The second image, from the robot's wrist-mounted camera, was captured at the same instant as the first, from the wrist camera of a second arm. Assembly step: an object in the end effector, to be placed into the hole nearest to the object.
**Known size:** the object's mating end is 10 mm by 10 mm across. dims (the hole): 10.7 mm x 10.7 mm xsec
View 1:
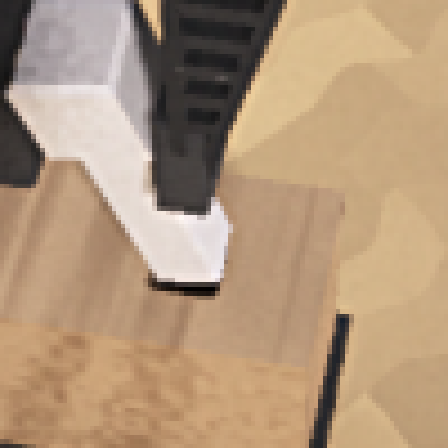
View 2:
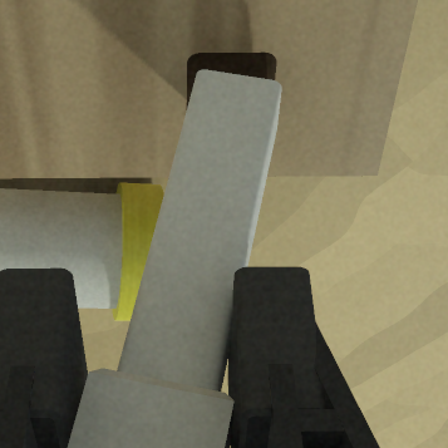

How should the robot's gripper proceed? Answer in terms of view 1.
Tilt the object's rear end 15 degrees to the right and 10 degrees away from the viewer, pivoting on its leading end. Move the object 0.8 mm to the left. Then guide it straight in.
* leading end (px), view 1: (193, 250)
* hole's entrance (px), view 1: (187, 265)
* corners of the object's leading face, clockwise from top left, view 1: (166, 218), (231, 220), (220, 283), (154, 280)
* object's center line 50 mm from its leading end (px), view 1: (84, 67)
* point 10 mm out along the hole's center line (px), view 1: (187, 222)
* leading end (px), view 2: (237, 102)
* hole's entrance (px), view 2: (230, 89)
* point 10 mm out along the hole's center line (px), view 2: (233, 144)
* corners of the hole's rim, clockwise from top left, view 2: (186, 52), (277, 52), (270, 123), (186, 123)
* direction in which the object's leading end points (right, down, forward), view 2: [0.22, -0.88, 0.41]
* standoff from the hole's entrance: 3.1 mm
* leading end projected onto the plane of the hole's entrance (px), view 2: (236, 85)
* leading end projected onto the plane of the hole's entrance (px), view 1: (193, 263)
